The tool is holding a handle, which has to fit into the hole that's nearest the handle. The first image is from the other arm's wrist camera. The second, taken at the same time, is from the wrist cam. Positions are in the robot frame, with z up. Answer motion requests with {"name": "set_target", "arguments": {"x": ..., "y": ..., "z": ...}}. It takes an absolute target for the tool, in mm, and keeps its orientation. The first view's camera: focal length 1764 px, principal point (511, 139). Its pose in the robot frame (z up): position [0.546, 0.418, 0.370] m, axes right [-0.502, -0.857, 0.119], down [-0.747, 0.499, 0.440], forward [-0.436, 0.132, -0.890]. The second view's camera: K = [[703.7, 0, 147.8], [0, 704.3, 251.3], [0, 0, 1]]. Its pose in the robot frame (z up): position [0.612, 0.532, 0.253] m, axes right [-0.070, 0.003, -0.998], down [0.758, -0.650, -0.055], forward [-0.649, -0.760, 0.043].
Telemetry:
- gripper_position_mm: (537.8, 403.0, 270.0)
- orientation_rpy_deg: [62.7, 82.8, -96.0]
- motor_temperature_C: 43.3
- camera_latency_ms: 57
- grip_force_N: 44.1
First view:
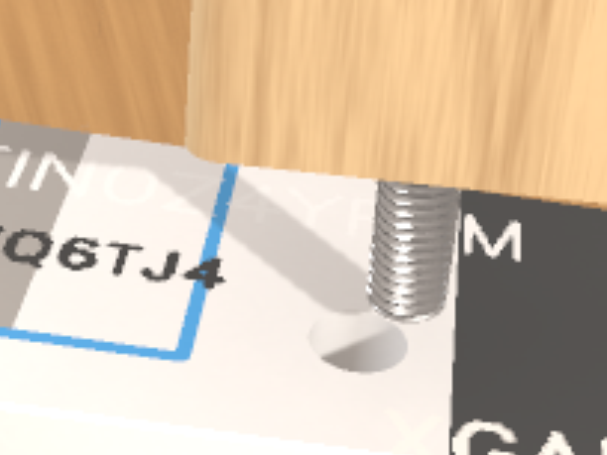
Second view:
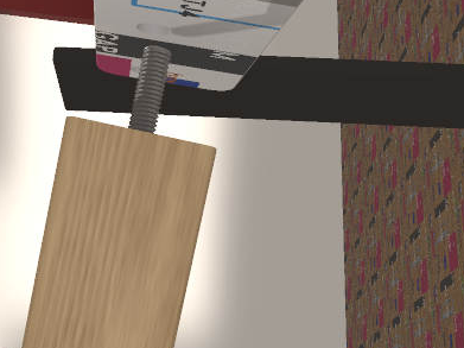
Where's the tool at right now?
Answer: (537.8, 403.0, 270.0)
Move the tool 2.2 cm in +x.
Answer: {"name": "set_target", "arguments": {"x": 559.8, "y": 403.0, "z": 270.0}}
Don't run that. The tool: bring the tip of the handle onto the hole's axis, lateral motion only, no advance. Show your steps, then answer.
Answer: Now at (537.8, 403.0, 270.0)
Move by (1.9, 2.5, 1.2)
x: 537.8 + 1.9 = 539.7
y: 403.0 + 2.5 = 405.5
z: 270.0 + 1.2 = 271.2
Answer: {"name": "set_target", "arguments": {"x": 539.7, "y": 405.5, "z": 271.2}}
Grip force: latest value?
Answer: 44.1 N
